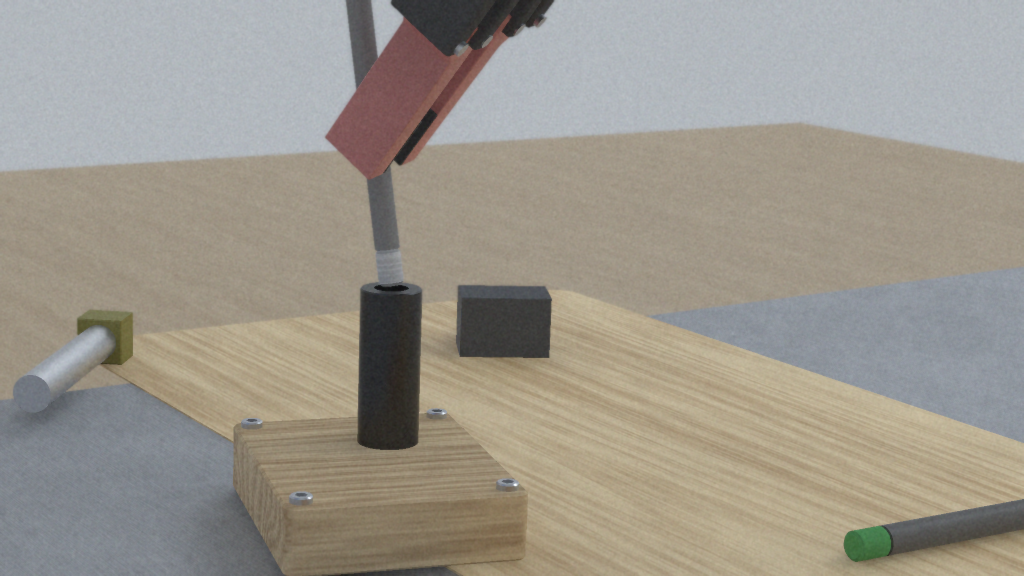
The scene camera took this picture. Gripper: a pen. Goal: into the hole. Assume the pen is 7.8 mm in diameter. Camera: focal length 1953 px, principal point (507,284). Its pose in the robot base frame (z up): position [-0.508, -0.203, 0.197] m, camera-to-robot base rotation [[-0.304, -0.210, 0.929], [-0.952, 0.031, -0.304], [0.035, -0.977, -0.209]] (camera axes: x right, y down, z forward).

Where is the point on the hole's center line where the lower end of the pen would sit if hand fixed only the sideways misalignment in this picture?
(391,286)
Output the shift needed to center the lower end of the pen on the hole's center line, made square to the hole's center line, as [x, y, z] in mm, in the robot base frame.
[-1.4, 0.4, 0.0]
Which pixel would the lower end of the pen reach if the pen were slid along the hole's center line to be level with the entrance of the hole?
(391,286)
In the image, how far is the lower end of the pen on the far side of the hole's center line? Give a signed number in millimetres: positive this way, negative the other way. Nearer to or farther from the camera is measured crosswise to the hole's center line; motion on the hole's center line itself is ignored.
1
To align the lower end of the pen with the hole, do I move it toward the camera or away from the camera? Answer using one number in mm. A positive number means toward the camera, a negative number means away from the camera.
1
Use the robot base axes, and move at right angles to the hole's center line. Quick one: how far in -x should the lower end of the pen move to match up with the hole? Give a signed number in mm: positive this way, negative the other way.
1
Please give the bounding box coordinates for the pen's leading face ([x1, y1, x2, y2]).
[382, 283, 400, 286]
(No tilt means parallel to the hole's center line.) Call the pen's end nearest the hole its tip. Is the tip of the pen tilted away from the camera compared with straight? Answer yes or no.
no
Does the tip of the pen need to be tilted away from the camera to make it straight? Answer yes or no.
yes
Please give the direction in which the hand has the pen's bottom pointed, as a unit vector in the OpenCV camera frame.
[0.11, 0.99, 0.13]
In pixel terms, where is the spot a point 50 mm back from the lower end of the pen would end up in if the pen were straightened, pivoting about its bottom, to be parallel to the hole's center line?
(395,123)
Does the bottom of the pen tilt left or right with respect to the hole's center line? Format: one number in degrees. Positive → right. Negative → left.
8
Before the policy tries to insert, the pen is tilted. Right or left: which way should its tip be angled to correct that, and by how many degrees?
Left, 8 degrees
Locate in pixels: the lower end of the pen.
(391,285)
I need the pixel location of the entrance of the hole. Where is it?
(391,287)
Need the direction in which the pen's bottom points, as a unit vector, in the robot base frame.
[-0.12, -0.11, -0.99]
